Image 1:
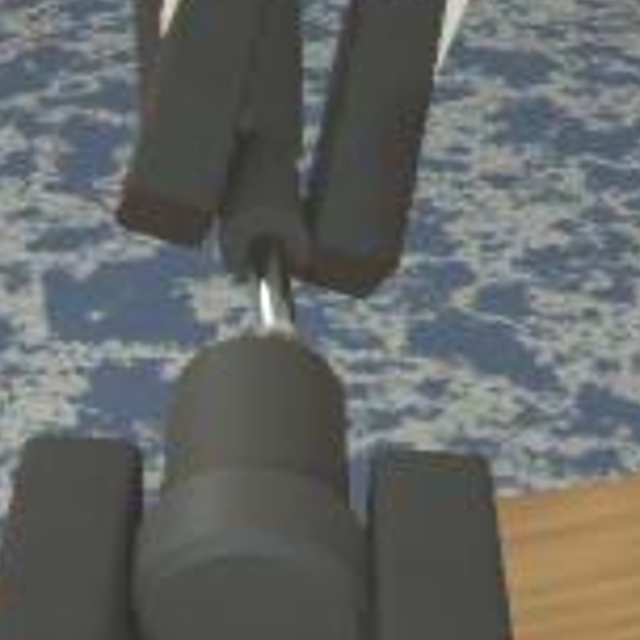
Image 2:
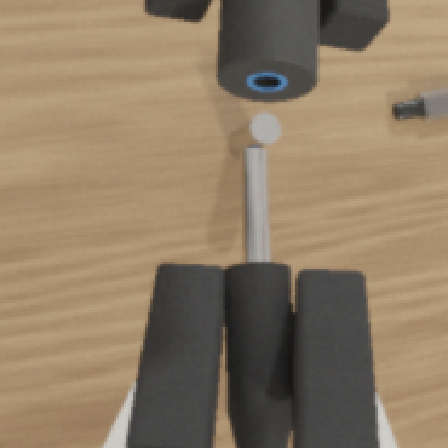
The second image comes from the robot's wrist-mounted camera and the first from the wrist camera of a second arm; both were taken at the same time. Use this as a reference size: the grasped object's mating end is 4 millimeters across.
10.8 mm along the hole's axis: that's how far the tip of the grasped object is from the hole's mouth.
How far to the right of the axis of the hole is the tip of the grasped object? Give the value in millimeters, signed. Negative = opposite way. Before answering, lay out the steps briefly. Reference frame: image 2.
Tip at x=253, y=148, hole at x=266, y=81
Gap along the axis ≈ 10.8 mm
Pushed straight in, it lands at x=255, y=81
Its miss has a component of 11.1 px to the left
Scale that way ≈ 6.65 px/mm
Offset = 11.1 / 6.65 = 1.7 mm
Answer: -1.7

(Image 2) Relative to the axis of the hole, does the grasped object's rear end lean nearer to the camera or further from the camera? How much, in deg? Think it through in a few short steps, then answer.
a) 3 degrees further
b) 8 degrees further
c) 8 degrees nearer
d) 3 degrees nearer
Tip at x=253, y=148
30 mm back along its center line: x=259, y=353
If it were straight, that would be at x=244, y=352
The difference has a component of 1.8 px further from the camera
At about 1.25 px/mm, that's 1.8 / 1.25 = 1.4 mm
Its rear end leans asin(1.4 / 30) = 3° that way, so its tip points nearer to the camera
Answer: a

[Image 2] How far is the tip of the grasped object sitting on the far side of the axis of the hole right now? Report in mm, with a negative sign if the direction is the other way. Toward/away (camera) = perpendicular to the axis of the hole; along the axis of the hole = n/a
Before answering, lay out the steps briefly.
Image 2: tip at x=253, y=148, hole at x=266, y=81
Image 1: tip at x=277, y=342, hole at x=258, y=405
Let g be the gap along the axis, d the offset away from image 2's camera, and s the offset to the right in image 2
s ≈ -1.7 mm
In image 2 it looks 9.7 mm out along the axis: 0.9 g + 0.44 d = 9.7
In image 1 it looks 5.9 mm out along the axis: 0.59 g - 0.78 d + 0.23 s = 5.9
Solving: g = 10.7 mm, d = 0.1 mm
Answer: 0.1
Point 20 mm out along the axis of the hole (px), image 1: x=262, y=284
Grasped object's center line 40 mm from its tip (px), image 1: x=252, y=153
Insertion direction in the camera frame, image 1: [-0.10, 0.56, -0.82]
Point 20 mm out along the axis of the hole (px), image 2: x=262, y=208
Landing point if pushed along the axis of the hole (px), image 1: x=276, y=411
